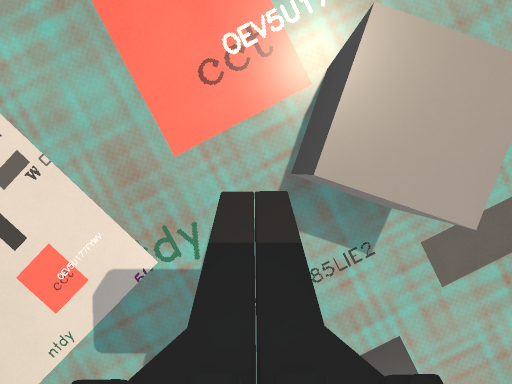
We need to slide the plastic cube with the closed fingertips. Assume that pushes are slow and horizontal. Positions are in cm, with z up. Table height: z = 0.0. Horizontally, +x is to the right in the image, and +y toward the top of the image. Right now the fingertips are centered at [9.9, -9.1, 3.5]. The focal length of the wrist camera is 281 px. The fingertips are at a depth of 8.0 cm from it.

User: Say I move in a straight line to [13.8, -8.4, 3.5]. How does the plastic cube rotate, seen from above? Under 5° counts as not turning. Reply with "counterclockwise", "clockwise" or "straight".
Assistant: counterclockwise

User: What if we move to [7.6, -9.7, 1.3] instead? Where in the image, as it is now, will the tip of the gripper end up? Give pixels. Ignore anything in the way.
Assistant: [189, 228]
